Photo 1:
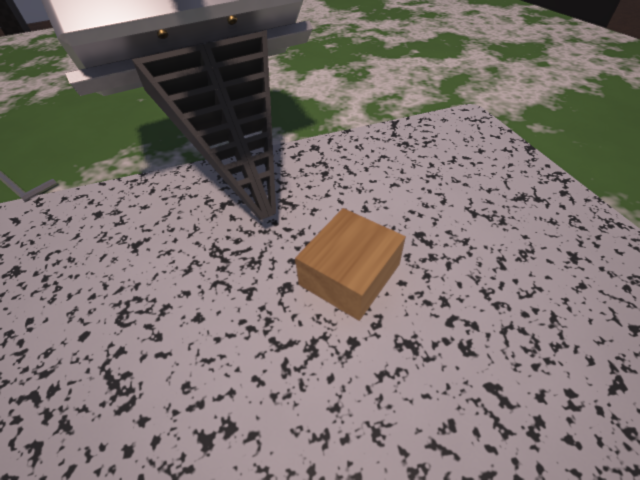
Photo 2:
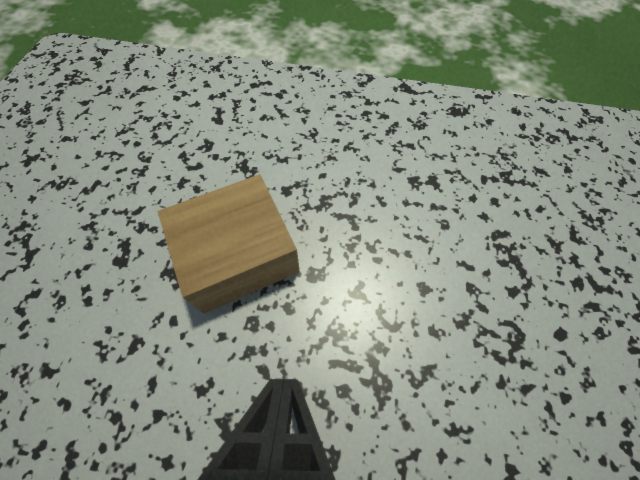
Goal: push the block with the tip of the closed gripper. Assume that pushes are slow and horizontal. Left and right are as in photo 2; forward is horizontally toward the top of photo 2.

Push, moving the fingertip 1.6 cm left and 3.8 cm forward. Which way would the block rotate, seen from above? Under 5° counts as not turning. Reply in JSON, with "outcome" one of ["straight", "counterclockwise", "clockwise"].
{"outcome": "straight"}
